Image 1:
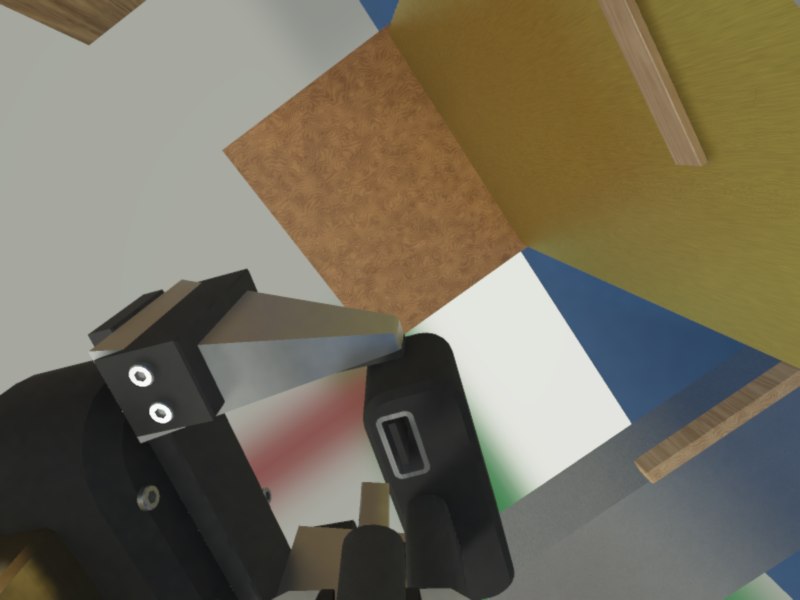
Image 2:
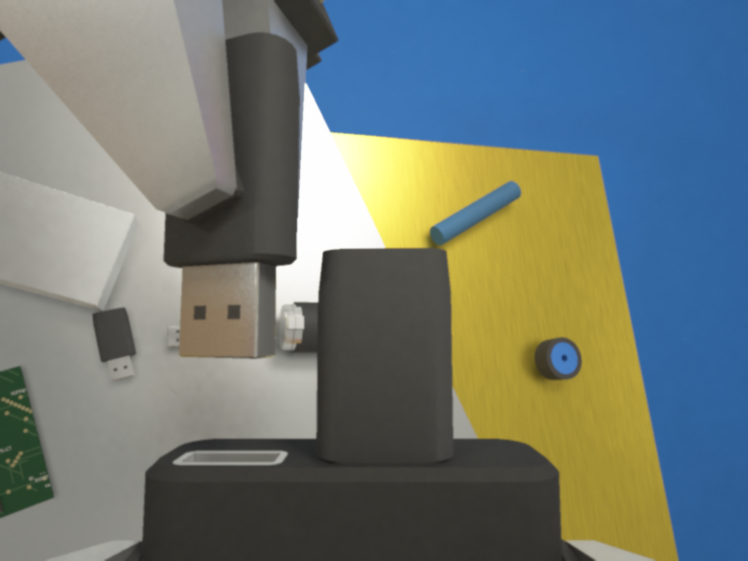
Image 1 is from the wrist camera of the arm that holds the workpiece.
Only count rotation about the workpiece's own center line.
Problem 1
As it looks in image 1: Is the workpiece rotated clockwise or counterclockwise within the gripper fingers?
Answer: Clockwise
